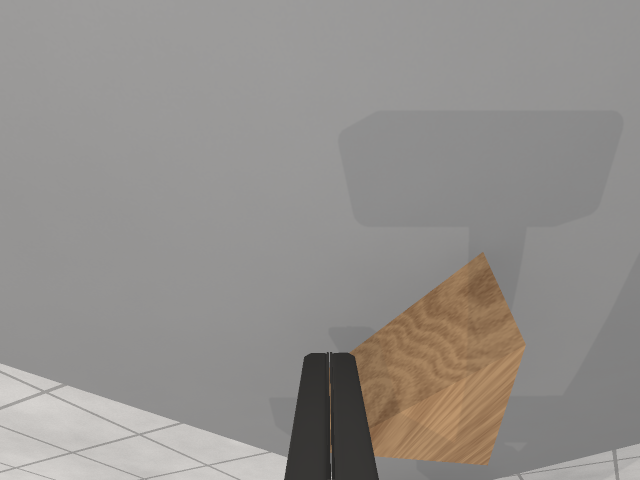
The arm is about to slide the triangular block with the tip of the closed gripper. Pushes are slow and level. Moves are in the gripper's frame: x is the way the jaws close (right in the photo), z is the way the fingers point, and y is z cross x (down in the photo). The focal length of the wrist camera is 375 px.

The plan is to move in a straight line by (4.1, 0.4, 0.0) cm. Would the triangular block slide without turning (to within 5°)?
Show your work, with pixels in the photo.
The push goes from (329, 356) to (464, 361).
In the photo, it goes mostly right.
The center of mass is at (427, 385). Projected to the push's height, it's at (428, 392).
The push's line passes above the center of mass.
Pushing right, above the center of mass, turns it clockwise.
Answer: No.
